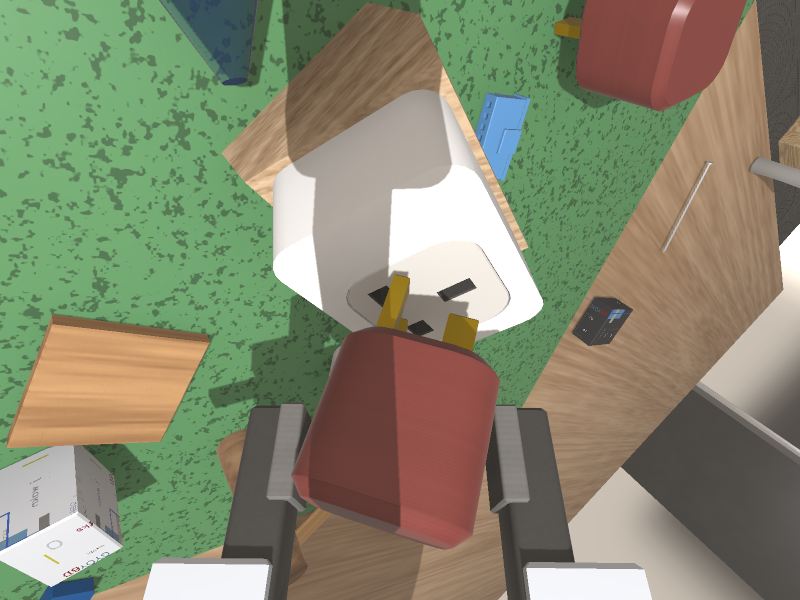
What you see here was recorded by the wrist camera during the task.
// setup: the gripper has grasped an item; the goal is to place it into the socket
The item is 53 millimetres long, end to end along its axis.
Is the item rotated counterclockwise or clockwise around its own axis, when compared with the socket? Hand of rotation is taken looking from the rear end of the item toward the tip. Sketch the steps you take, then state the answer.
Across its tip, its midline runs from (395, 301) to (478, 322)
Matched to the socket, that would run from (400, 313) to (476, 311)
So it's rolled about 29° clockwise
So: Clockwise
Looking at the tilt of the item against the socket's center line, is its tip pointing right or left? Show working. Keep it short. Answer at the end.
Tip at (436, 312)
50 mm back along its center line: (380, 509)
If it were straight, that would be at (488, 514)
The difference has a component of 105.1 px left
At about 4.78 px/mm, that's 105.1 / 4.78 = 22.0 mm
Its rear end leans asin(22.0 / 50) = 26° that way, so its tip points right
So: Right
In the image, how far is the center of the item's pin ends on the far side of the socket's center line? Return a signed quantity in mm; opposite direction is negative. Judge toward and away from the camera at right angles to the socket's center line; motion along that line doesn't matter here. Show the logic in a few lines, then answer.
Tip at (436, 312), socket at (432, 300)
Gap along the axis ≈ 6.0 mm
Pushed straight in, it lands at (431, 294)
Its miss has a component of 6.7 px toward the camera
Scale that way ≈ 2.0 px/mm
Offset = 6.7 / 2.0 = 3.4 mm
So: -3.4
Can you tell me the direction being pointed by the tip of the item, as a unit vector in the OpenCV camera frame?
[0.28, -0.82, 0.49]
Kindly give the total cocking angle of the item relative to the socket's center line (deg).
26
